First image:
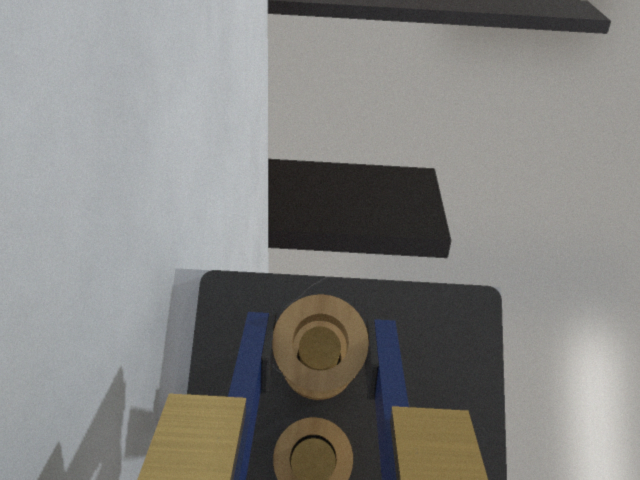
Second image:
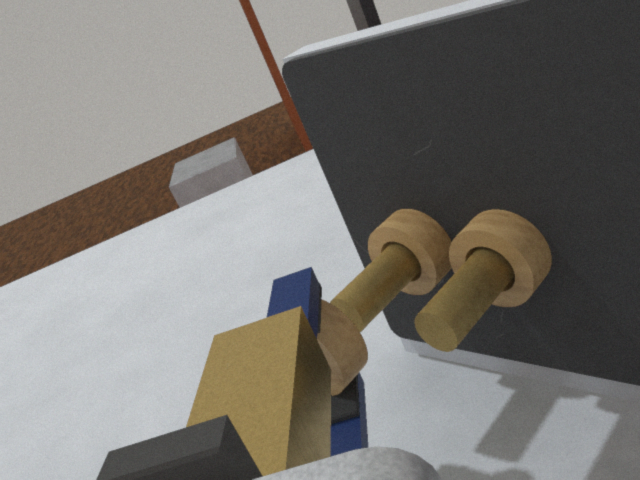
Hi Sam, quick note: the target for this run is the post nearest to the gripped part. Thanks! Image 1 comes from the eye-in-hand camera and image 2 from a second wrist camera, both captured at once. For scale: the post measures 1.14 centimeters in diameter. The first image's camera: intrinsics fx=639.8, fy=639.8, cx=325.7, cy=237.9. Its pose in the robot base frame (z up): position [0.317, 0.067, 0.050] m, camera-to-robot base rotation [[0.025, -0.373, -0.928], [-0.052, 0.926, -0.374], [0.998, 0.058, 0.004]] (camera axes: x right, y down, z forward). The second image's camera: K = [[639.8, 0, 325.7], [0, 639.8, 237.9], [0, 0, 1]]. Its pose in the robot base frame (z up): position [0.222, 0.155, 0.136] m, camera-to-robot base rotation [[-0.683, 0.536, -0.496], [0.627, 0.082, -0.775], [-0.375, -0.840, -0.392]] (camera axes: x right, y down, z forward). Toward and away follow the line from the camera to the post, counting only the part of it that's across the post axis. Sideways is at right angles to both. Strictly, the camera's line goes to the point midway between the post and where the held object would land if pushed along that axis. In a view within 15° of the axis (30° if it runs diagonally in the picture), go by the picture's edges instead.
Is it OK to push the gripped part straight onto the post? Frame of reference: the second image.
Yes. It's lined up and straight, so slide it straight on.
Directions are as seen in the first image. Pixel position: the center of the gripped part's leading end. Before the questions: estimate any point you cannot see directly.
(319, 347)
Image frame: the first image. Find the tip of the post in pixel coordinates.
(319, 347)
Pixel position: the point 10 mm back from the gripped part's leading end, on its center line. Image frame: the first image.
(320, 341)
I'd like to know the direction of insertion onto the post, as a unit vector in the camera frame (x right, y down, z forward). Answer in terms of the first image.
[-0.02, 0.30, 0.95]
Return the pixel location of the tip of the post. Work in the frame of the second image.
(346, 315)
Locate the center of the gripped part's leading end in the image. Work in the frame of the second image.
(331, 333)
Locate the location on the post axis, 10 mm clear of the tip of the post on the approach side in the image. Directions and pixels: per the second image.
(322, 339)
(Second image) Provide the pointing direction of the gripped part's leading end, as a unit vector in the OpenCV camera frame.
[0.63, -0.54, 0.56]
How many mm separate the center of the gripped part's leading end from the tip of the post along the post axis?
7 mm
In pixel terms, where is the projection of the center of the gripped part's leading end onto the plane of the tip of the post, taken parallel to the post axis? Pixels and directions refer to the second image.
(348, 316)
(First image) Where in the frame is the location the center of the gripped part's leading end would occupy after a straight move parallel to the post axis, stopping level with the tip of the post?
(319, 350)
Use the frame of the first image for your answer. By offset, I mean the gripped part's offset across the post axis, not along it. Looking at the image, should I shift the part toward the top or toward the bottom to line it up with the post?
Shift it toward the top of the image.
